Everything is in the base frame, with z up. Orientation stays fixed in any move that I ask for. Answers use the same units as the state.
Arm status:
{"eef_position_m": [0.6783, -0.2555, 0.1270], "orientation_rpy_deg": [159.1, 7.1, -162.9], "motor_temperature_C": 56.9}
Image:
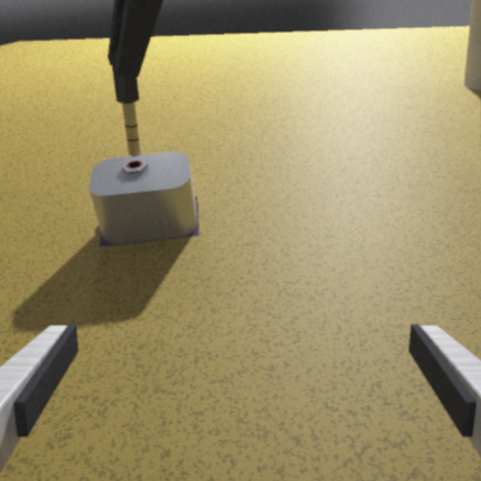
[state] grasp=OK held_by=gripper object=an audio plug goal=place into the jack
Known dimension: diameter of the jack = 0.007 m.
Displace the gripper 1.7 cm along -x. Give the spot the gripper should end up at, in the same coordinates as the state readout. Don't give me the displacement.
[0.6613, -0.2555, 0.1270]
